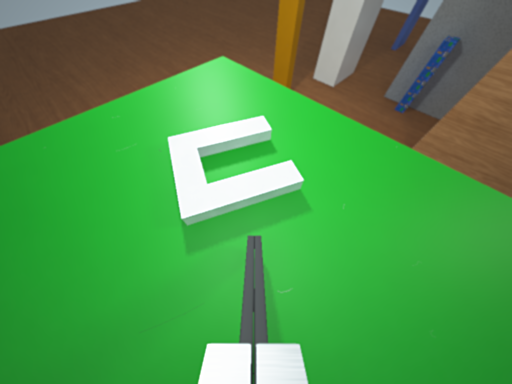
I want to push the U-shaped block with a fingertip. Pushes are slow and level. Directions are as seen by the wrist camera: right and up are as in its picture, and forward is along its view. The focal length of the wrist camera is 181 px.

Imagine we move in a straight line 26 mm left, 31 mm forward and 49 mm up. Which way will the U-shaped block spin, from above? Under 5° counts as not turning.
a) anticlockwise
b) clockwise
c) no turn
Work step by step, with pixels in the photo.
The push goes from (254, 244) to (228, 186).
In the photo, it goes mostly up.
The center of mass is at (223, 164).
The push's line passes through the center of mass.
Pushing up, through the center of mass, slides it with almost no turn.
Answer: c
